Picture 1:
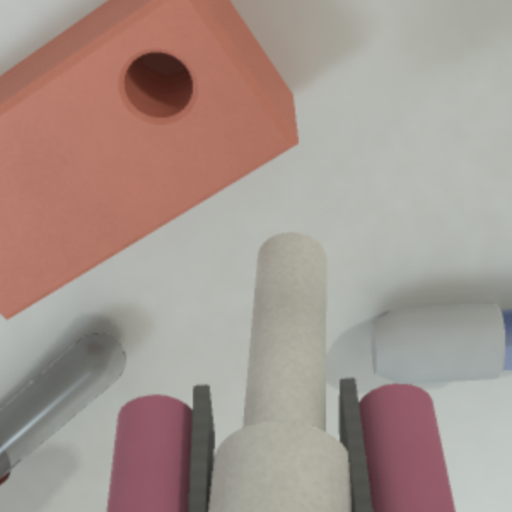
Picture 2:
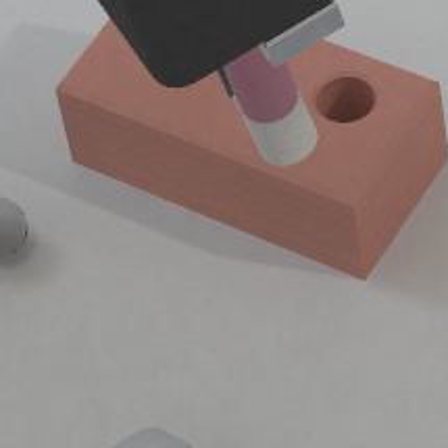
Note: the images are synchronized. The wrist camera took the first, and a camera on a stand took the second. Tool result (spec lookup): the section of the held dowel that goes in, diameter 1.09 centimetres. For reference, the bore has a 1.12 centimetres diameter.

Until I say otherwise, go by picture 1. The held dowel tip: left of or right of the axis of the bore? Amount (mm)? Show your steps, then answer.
Leading end at (291, 259), bore at (158, 87)
Gap along the axis ≈ 21.3 mm
Pushed straight in, it lands at (286, 196)
Its miss has a component of 132.0 px right
Scale that way ≈ 5.93 px/mm
Offset = 132.0 / 5.93 = 22.3 mm
Final answer: Right, 22.3 mm

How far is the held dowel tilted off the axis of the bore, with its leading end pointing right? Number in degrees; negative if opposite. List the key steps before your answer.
Leading end at (291, 259)
30 mm back along its center line: (285, 404)
If it were straight, that would be at (301, 377)
The difference has a component of 13.5 px left
At about 7.49 px/mm, that's 13.5 / 7.49 = 1.8 mm
Its rear end leans asin(1.8 / 30) = 3° that way, so its leading end points right
Final answer: 3

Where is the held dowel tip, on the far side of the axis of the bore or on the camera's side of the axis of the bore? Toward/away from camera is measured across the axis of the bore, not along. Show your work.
Picture 1: leading end at (291, 259), bore at (158, 87)
Picture 2: leading end at (288, 141), bore at (345, 96)
Let g be the gap along the axis, d the offset away from picture 1's camera, and s the offset to the right in picture 1
s ≈ 22.3 mm
In picture 1 it looks 21.1 mm out along the axis: 0.37 g + 0.91 d - 0.17 s = 21.1
In picture 2 it looks -6.4 mm out along the axis: 0.65 g - 0.22 d - 0.72 s = -6.4
Solving: g = 21.2 mm, d = 18.7 mm
Final answer: Far side

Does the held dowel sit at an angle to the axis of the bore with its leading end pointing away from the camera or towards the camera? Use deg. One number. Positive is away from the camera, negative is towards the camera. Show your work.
If it were straight, the held dowel would be seen about 31° from end-on
It's seen about 40° from end-on
Its rear end leans 40 - 31 = 9° away from the camera, so its leading end points towards the camera
Final answer: -9
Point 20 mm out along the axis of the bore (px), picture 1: (148, 138)
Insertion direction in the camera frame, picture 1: [-0.04, -0.57, 0.82]
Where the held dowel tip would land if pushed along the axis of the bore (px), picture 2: (301, 216)

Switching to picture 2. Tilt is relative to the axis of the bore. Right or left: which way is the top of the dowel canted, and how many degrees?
Left, 10 degrees

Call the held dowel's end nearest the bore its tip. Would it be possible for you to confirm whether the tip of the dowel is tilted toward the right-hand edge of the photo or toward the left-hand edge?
It is tilted toward the right-hand edge.
